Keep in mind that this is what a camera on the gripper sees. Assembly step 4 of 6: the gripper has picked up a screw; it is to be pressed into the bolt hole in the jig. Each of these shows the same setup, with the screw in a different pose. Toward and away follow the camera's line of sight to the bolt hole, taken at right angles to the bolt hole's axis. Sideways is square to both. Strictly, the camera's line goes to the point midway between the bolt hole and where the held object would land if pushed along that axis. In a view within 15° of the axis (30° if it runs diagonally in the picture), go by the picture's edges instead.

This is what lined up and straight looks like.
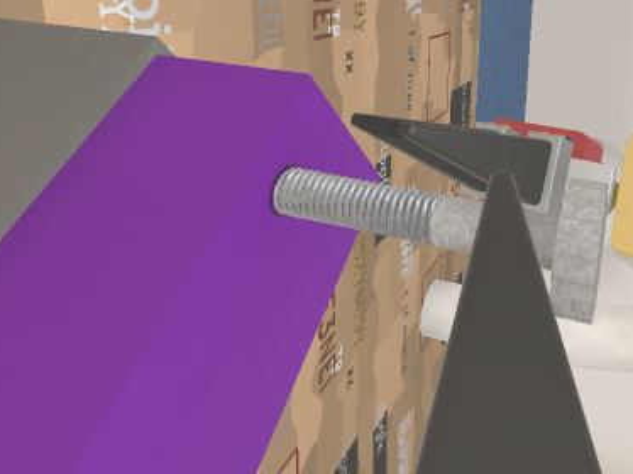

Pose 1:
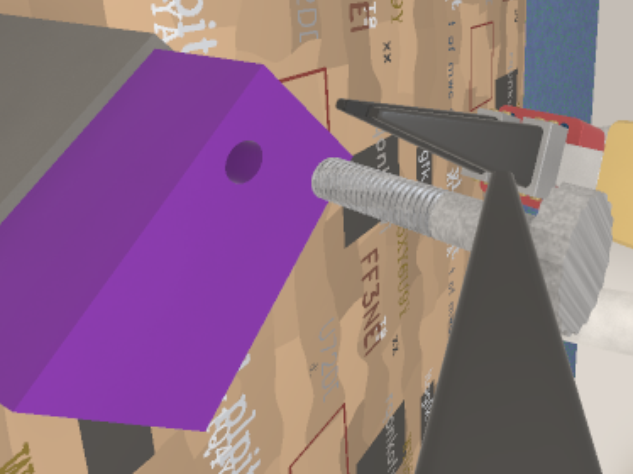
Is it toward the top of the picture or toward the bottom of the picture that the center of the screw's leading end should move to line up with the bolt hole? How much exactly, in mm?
Down, 1.1 mm
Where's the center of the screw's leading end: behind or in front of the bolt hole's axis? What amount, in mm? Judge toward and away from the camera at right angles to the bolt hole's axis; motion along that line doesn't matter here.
Behind, 1.1 mm

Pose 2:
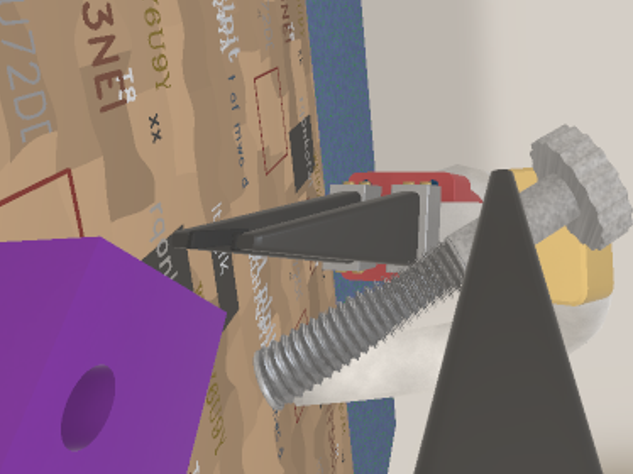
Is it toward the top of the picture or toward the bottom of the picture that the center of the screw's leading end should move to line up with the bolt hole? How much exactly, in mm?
Down, 1.7 mm
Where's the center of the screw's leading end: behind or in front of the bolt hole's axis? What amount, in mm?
Behind, 1.2 mm

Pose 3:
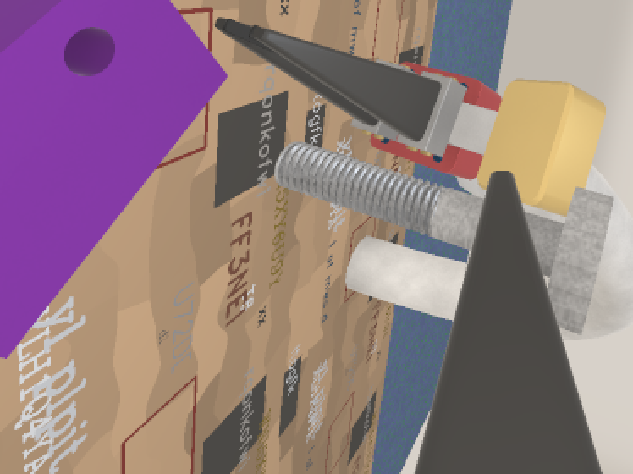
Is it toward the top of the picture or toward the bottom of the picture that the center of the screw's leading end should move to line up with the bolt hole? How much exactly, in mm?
Up, 11.1 mm
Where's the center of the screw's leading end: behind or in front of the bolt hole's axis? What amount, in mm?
Behind, 9.0 mm

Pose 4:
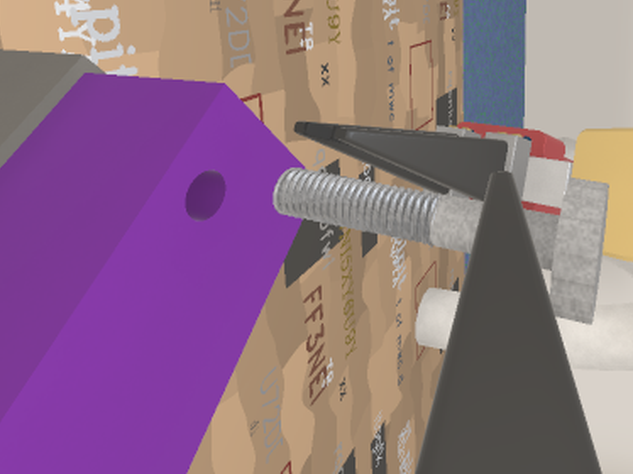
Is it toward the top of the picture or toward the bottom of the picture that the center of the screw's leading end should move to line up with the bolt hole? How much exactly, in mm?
Down, 3.4 mm

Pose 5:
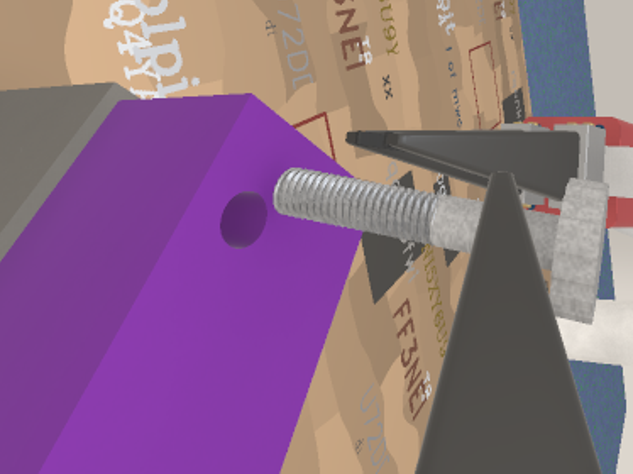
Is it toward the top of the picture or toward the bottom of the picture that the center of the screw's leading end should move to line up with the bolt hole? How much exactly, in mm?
Down, 6.1 mm
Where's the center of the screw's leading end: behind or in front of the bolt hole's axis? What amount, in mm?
Behind, 7.2 mm
